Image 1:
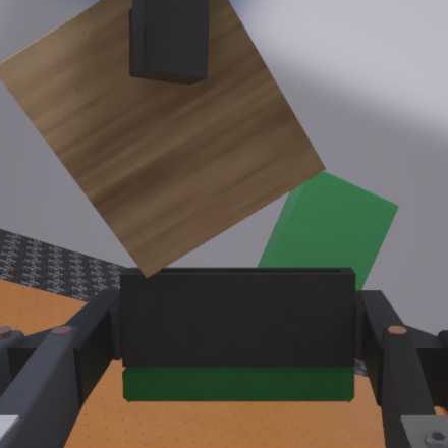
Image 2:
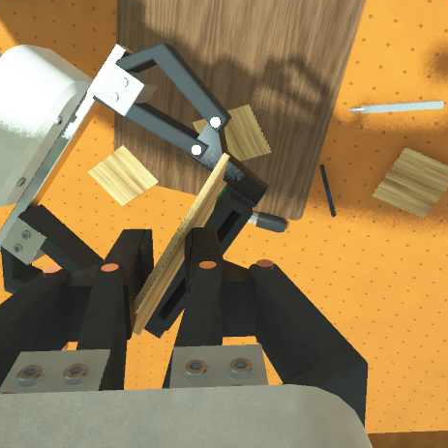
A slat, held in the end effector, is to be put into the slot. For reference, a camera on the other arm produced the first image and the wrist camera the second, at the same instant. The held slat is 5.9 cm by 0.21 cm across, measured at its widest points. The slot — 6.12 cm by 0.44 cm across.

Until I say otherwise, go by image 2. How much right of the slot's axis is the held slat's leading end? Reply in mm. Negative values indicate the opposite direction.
-9.1
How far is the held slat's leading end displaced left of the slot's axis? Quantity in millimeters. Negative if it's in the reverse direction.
9.1
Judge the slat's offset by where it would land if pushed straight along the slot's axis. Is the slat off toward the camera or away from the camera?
toward the camera
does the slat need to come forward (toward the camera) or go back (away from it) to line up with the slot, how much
back, 3.6 mm
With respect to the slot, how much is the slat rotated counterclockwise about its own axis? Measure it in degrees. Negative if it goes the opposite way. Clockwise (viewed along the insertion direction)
4
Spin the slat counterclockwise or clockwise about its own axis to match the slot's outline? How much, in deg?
clockwise, 4 degrees
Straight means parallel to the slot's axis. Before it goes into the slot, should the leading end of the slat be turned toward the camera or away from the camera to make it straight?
toward
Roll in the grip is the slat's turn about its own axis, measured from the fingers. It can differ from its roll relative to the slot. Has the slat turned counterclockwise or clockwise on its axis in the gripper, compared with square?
clockwise
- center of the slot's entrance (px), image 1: [239, 270]
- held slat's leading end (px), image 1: [235, 223]
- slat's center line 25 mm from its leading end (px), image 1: [186, 147]
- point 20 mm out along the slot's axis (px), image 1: [238, 204]
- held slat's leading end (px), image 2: [175, 268]
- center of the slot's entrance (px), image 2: [198, 266]
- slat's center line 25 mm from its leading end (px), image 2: [176, 258]
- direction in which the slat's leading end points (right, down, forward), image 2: [-0.10, 0.36, 0.93]
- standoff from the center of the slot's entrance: 15.5 mm
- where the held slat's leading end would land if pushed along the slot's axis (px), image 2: [179, 254]
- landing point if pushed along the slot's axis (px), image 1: [236, 277]
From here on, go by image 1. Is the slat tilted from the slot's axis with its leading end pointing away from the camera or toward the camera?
away
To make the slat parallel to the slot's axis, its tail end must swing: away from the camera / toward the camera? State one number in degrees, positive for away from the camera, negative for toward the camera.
11
